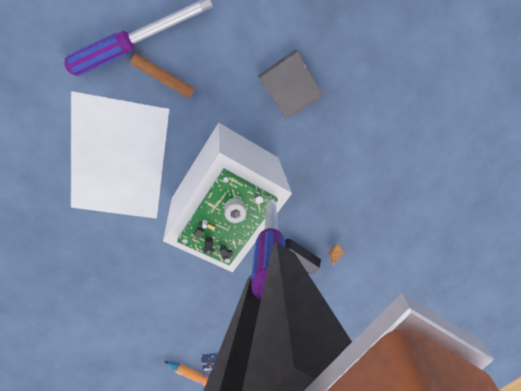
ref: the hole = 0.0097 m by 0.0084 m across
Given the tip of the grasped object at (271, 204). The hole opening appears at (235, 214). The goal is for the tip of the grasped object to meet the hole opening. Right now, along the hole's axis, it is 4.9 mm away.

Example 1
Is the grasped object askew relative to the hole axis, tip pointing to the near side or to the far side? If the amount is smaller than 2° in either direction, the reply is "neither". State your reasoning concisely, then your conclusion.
If it were straight, the grasped object would be seen about 30° from end-on
It's seen about 17° from end-on
Its back end leans 30 - 17 = 13° to the near side, so its tip points to the far side
Answer: Far side
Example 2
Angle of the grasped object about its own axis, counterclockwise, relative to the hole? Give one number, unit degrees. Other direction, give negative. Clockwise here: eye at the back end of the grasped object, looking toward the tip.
0
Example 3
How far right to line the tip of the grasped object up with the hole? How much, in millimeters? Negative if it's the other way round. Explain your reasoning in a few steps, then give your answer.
Tip at (271, 204), hole at (235, 214)
Gap along the axis ≈ 4.9 mm
Pushed straight in, it lands at (270, 201)
Its miss has a component of 36.7 px right
Scale that way ≈ 1.21 px/mm
Offset = 36.7 / 1.21 = 30.3 mm
Answer: -30.3
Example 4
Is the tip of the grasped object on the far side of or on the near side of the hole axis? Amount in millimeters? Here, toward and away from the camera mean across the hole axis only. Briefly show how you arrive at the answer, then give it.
Tip at (271, 204), hole at (235, 214)
Gap along the axis ≈ 4.9 mm
Pushed straight in, it lands at (270, 201)
Its miss has a component of 6.4 px to the near side
Scale that way ≈ 1.05 px/mm
Offset = 6.4 / 1.05 = 6.1 mm
Answer: 6.1 mm to the near side
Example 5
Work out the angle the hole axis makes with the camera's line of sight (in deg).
31
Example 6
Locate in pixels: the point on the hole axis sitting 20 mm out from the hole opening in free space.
(236, 226)
